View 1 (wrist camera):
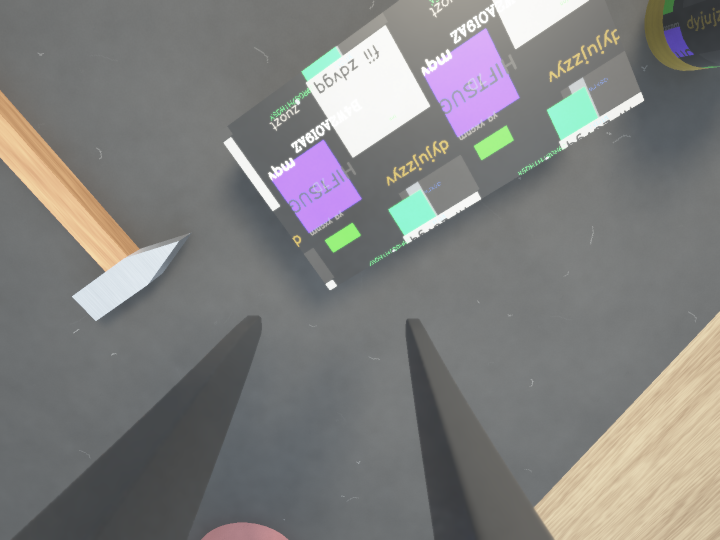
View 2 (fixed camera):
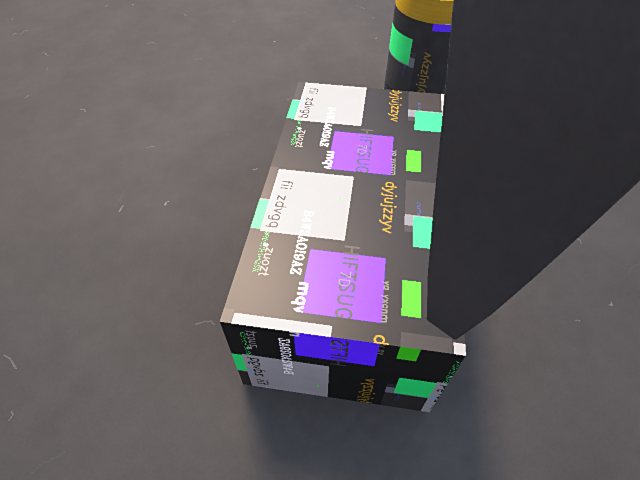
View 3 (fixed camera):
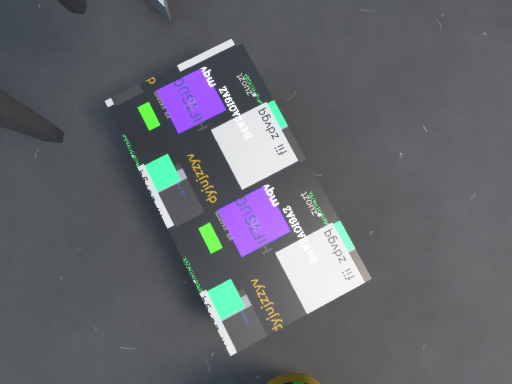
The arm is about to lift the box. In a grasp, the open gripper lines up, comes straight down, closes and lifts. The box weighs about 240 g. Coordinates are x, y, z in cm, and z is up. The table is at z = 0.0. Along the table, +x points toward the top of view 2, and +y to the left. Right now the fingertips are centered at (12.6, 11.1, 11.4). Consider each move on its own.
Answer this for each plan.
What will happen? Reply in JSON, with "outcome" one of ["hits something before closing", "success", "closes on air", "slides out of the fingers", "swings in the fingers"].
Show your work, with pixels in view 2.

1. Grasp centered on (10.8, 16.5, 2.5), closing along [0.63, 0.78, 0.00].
Open fingertips: (260, 376) and (366, 466)
Their height above the table: 2.5 cm
Way in: a finger hits the box at (246, 324).
Answer: {"outcome": "hits something before closing"}

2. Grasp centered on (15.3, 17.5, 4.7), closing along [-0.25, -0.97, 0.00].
Open fingertips: (226, 280) and (350, 308)
Their height above the table: 4.7 cm
Way in: a finger hits the box at (352, 292).
Answer: {"outcome": "hits something before closing"}
